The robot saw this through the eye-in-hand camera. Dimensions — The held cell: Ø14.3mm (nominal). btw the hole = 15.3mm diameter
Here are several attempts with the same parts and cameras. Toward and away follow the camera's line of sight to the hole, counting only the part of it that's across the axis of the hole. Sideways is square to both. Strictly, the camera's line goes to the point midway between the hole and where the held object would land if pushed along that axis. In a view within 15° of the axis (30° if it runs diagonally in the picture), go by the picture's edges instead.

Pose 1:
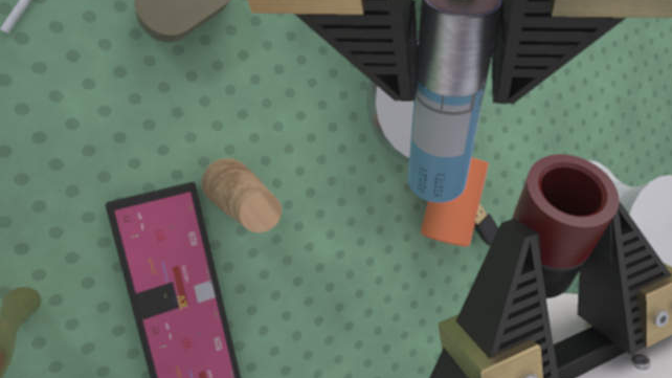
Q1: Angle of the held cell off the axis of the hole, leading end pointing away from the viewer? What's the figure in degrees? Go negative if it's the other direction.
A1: -2
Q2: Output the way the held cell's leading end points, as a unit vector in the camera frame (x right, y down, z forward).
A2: [-0.06, 0.72, 0.69]

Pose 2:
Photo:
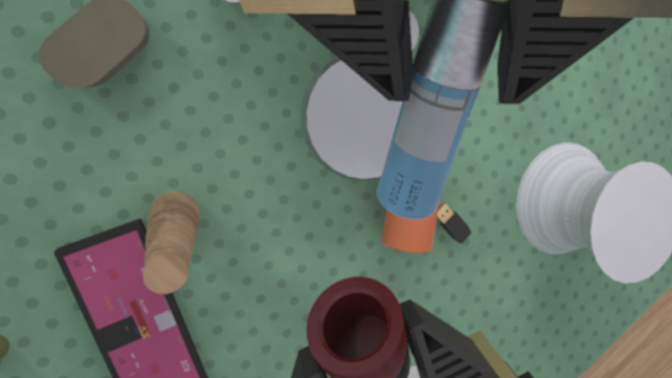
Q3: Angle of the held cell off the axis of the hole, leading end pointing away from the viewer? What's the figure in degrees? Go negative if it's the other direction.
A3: -18
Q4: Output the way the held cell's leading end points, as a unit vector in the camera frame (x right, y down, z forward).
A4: [-0.26, 0.84, 0.47]

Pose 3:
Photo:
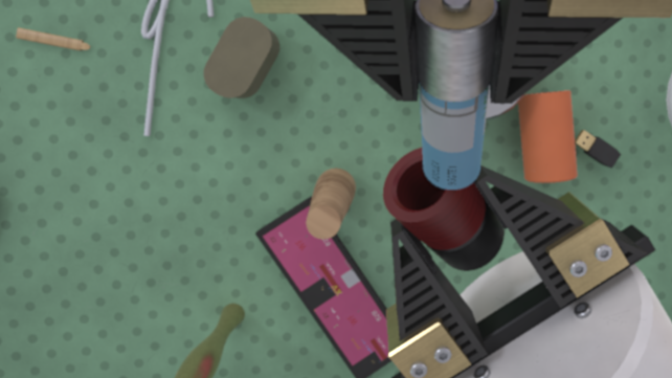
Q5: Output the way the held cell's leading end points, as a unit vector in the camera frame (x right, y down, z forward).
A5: [0.04, 0.61, 0.79]

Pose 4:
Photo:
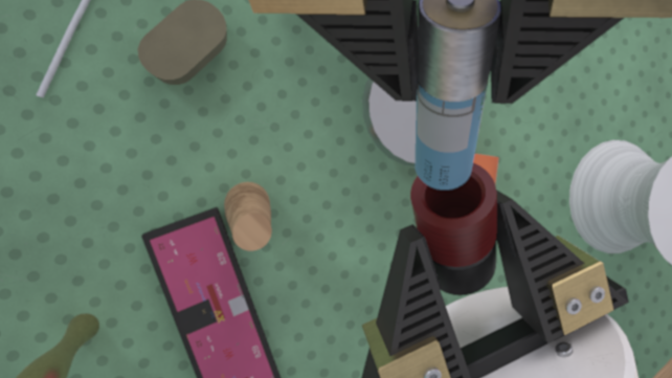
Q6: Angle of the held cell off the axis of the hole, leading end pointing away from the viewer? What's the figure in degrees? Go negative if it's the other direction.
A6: 6
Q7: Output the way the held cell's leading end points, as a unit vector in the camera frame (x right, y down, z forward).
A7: [-0.01, 0.61, 0.79]

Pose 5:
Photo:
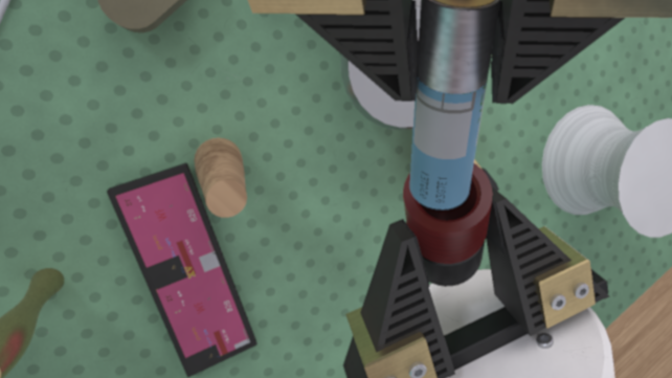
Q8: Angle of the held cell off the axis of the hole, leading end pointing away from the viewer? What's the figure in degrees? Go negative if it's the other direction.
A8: -14
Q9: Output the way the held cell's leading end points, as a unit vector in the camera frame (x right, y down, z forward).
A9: [-0.05, 0.77, 0.63]

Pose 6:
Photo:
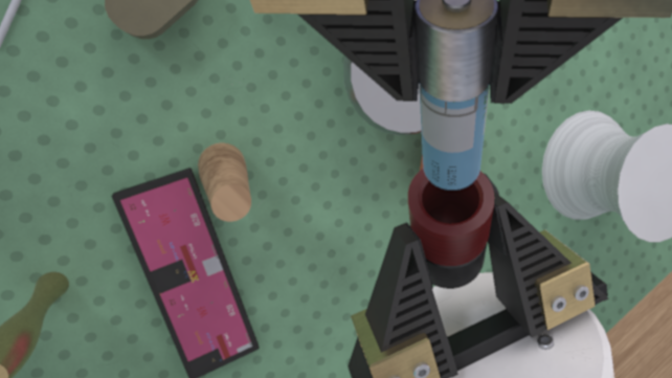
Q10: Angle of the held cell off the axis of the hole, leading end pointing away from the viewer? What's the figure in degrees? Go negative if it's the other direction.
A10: 0
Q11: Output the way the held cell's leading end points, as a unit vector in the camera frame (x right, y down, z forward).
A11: [0.04, 0.61, 0.79]

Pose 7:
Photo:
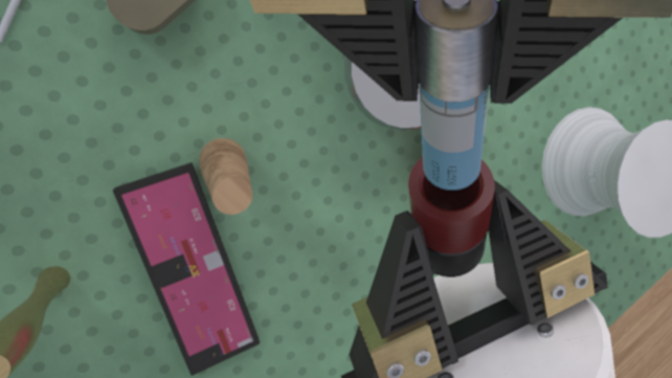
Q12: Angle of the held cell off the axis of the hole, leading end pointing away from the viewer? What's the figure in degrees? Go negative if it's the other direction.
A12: 0
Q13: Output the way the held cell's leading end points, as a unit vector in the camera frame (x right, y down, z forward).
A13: [0.04, 0.61, 0.79]

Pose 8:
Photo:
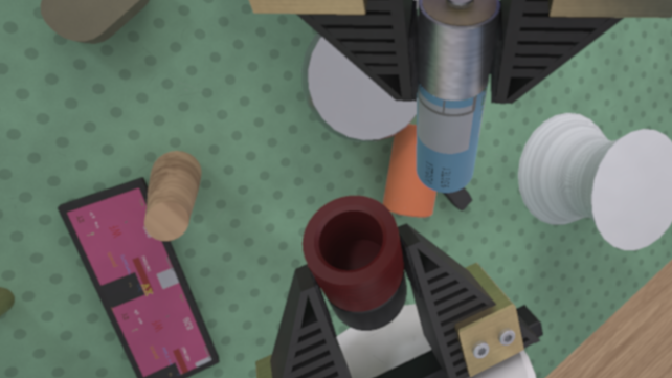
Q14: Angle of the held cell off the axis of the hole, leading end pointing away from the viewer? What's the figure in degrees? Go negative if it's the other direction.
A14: -2
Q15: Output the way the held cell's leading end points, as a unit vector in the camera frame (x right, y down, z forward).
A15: [0.00, 0.63, 0.77]
